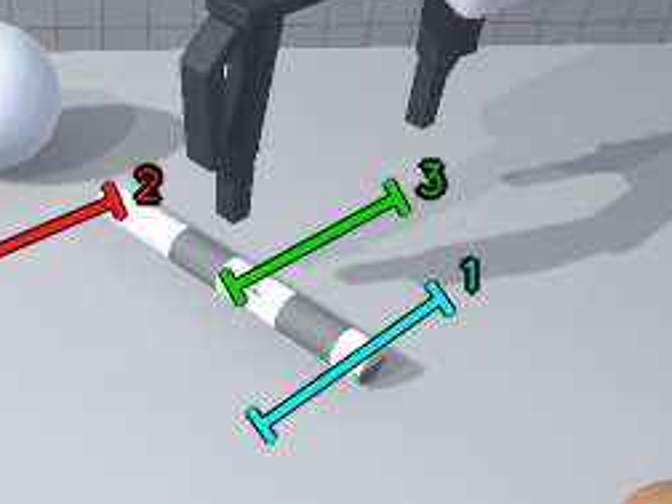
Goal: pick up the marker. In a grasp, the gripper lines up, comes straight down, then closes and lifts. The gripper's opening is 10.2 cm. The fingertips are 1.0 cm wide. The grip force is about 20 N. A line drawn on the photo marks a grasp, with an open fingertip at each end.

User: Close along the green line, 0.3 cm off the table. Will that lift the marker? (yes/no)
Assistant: no
